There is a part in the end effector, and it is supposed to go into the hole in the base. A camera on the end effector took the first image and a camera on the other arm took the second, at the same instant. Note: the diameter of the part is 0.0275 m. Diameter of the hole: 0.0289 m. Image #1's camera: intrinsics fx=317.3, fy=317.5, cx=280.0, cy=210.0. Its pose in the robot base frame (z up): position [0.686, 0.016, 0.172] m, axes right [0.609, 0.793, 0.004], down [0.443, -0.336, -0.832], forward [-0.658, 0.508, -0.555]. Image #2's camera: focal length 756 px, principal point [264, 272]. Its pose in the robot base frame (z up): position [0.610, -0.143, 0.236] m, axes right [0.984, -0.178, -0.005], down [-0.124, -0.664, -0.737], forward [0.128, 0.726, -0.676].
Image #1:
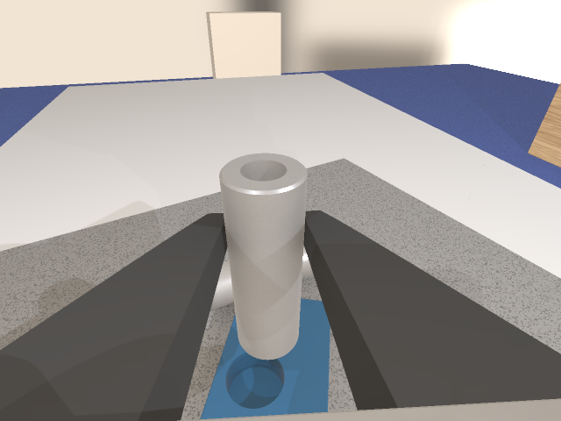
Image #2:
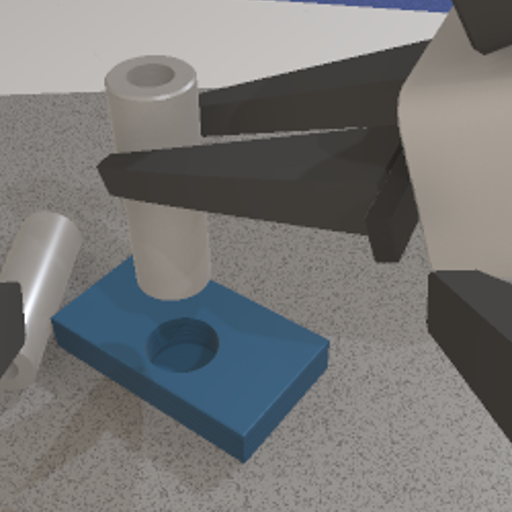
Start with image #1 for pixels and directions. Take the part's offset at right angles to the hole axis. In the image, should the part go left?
Yes
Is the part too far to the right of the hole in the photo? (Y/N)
Y
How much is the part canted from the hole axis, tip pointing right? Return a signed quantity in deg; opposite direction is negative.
0
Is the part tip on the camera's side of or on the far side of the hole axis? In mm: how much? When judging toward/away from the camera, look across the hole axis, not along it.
Far side, 4 mm
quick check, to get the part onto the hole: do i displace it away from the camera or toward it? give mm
toward the camera, 4 mm
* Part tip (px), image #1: [268, 331]
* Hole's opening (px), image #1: [255, 377]
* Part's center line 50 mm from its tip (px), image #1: [265, 246]
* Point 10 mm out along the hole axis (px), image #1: [254, 365]
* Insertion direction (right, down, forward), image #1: [0.00, 0.83, 0.56]
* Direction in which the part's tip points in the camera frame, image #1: [0.00, 0.83, 0.56]
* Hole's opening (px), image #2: [182, 344]
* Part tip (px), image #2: [174, 274]
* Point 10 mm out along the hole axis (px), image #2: [180, 326]
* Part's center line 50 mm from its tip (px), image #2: [160, 161]
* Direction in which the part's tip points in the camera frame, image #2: [0.01, 0.74, 0.68]
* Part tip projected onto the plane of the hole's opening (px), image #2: [180, 328]
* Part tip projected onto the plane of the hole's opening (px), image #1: [269, 367]
